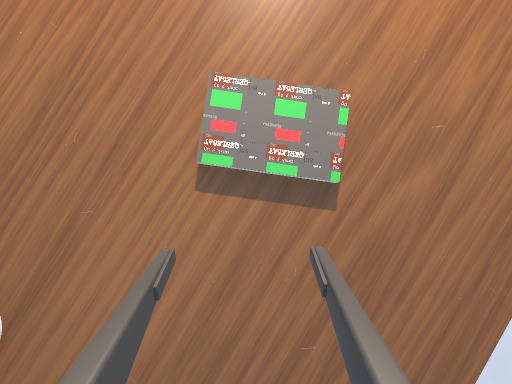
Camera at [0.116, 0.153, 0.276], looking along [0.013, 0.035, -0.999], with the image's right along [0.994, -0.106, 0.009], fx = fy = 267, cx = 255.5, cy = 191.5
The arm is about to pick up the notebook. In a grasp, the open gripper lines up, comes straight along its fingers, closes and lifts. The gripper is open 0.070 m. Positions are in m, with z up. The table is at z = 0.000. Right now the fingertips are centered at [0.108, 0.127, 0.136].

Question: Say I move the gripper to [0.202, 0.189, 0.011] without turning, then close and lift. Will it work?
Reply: No.

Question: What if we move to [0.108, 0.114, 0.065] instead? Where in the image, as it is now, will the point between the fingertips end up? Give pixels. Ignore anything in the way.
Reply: [248, 252]

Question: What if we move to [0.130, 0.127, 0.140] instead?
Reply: [287, 249]
